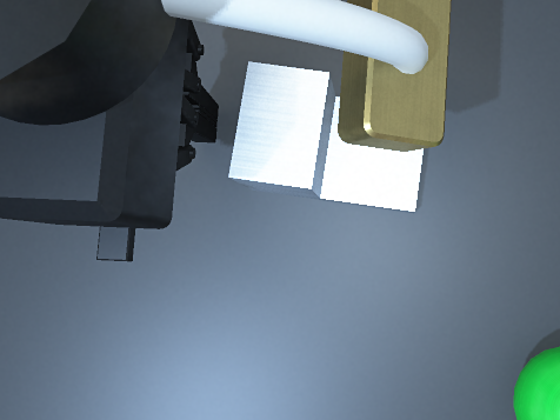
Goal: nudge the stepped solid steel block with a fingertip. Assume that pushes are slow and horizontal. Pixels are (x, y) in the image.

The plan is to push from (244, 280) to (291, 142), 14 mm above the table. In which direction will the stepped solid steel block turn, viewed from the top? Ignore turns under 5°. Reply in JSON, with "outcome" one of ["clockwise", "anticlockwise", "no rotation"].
{"outcome": "clockwise"}
